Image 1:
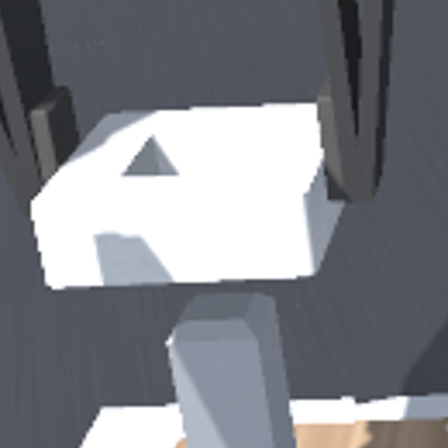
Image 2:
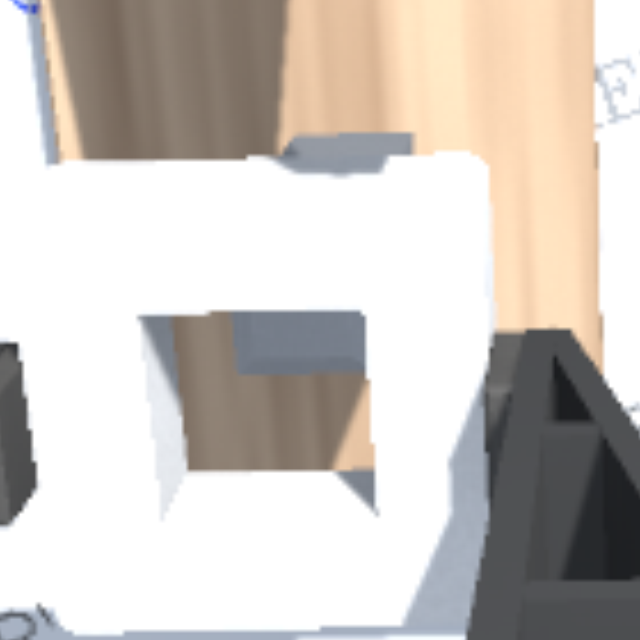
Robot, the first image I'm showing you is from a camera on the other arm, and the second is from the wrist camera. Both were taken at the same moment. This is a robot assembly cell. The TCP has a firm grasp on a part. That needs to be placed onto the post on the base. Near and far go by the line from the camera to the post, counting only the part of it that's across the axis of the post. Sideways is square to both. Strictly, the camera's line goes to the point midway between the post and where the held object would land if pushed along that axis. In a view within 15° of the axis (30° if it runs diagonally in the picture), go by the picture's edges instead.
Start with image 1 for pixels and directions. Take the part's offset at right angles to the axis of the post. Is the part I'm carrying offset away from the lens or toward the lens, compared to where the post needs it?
It's offset away from the lens.
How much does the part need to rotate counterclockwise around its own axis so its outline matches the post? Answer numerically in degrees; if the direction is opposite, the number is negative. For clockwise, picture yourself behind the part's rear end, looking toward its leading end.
0
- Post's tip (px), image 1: (219, 306)
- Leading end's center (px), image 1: (211, 228)
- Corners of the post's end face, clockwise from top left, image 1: (197, 294), (255, 292), (242, 319), (182, 321)
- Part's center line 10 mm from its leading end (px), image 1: (199, 158)
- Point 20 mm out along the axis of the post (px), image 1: (196, 169)
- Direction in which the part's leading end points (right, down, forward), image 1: [0.06, 0.91, 0.42]
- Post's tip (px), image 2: (298, 311)
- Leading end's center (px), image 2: (281, 373)
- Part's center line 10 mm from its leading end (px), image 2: (262, 414)
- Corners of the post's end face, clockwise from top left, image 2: (246, 265), (343, 263), (350, 357), (254, 359)
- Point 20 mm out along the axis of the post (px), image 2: (262, 385)
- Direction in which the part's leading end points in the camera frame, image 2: [0.00, -0.38, 0.92]
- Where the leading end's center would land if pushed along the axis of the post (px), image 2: (300, 334)
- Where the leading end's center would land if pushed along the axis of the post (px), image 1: (223, 300)
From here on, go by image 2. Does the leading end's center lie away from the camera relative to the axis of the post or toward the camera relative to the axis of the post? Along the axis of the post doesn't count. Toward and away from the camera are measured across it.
Away
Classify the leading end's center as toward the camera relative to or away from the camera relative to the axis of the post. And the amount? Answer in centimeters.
0.2 cm away
